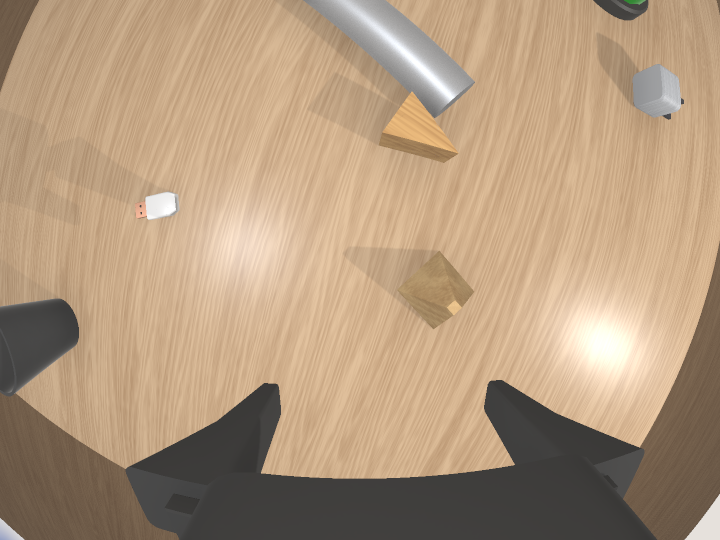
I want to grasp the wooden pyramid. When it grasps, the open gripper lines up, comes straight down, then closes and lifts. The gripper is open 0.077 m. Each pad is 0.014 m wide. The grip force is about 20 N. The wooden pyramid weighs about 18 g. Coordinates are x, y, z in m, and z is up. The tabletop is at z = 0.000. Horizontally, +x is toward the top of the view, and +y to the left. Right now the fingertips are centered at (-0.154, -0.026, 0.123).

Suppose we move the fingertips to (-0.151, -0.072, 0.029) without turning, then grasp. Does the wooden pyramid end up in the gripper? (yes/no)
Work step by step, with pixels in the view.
Open fingertips: (385, 319) and (501, 316)
Their height above the table: 0.029 m
Way in: clear.
The fingers overlap it by 0.016 m from their tips.
They meet a corner or a slope.
That's too steep for friction to hold.
Answer: no
